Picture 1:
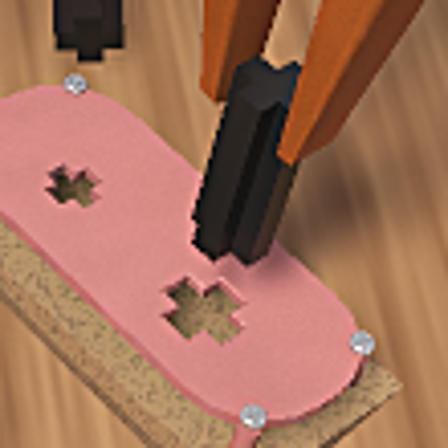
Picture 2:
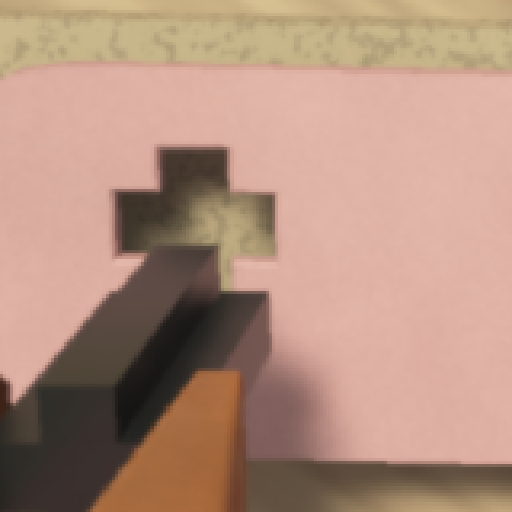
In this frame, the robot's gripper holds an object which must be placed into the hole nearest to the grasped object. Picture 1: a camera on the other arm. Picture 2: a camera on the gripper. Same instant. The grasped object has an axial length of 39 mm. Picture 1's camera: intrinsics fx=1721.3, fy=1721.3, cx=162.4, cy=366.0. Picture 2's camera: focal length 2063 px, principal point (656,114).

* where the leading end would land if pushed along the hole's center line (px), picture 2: (223,276)
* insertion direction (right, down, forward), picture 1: [-0.18, 0.62, 0.77]
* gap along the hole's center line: 15 mm
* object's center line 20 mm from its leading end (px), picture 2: (140,393)
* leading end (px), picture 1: (229,236)
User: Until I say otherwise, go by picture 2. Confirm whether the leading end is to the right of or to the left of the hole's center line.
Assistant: right
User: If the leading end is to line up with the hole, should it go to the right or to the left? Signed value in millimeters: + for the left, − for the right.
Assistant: 3
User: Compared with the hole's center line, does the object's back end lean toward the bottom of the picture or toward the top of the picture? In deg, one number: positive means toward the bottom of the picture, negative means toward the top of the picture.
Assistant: 1
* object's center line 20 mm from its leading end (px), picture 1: (253,162)
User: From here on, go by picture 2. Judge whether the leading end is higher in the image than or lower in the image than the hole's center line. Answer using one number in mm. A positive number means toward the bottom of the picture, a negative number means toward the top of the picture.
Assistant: 5
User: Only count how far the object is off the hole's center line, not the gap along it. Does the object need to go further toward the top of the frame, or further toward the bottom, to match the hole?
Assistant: Further toward the top
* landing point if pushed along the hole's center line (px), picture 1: (213,288)
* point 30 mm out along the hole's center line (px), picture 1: (237,203)
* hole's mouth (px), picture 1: (204,308)
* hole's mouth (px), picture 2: (194,227)
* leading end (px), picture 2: (191,321)
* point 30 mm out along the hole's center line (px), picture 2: (121,316)
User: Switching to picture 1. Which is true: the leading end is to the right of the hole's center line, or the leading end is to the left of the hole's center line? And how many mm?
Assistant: 0 mm
